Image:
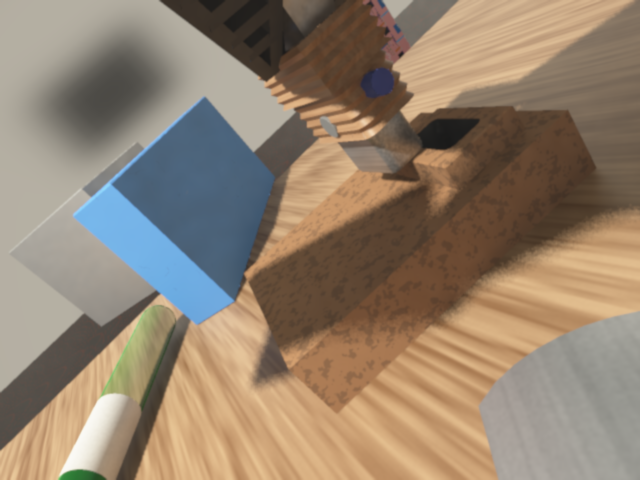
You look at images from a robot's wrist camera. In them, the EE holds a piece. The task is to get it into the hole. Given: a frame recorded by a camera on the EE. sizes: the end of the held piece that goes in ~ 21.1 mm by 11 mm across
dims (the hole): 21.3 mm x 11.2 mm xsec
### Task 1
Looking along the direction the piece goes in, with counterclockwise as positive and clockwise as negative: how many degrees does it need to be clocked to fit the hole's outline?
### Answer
-7°
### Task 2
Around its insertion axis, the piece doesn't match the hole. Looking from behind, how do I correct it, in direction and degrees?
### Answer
Clockwise by 7°
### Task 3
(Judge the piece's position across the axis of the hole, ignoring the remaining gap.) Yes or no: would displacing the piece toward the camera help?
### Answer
Yes
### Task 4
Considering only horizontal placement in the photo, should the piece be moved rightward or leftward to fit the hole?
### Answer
It should be moved rightward.
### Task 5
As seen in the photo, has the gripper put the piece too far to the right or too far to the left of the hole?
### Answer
It has put it too far to the left.
